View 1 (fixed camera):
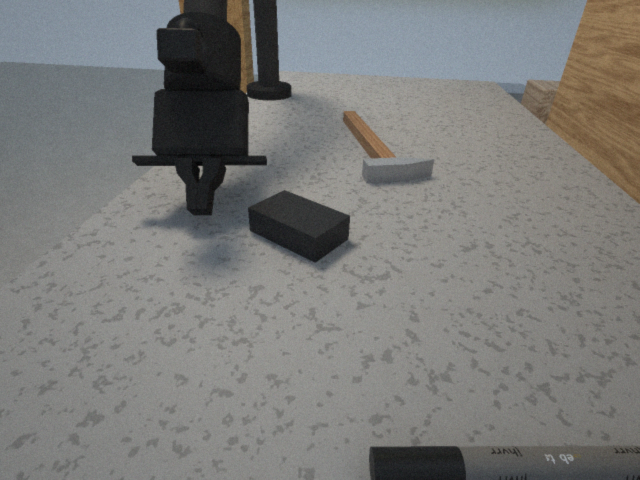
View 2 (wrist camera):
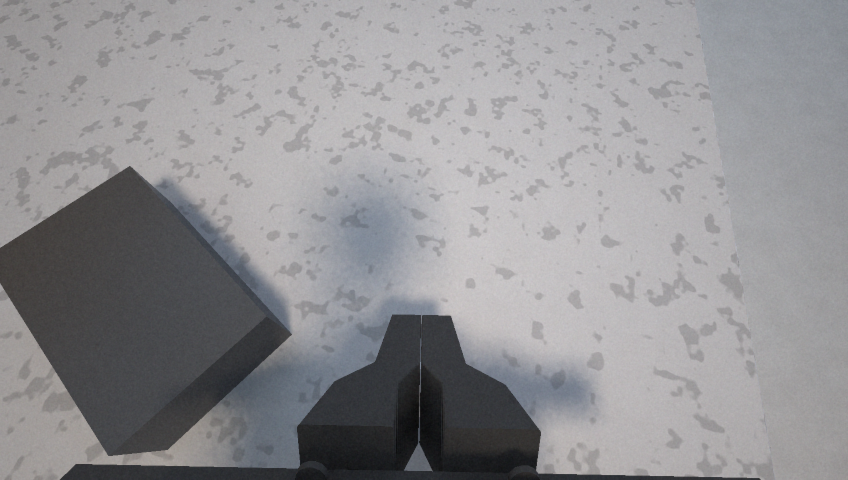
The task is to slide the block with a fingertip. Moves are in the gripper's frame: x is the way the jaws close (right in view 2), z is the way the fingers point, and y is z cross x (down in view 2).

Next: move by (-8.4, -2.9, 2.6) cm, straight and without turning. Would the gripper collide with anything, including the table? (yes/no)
yes

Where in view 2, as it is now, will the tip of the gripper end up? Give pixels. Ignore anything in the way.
(177, 227)
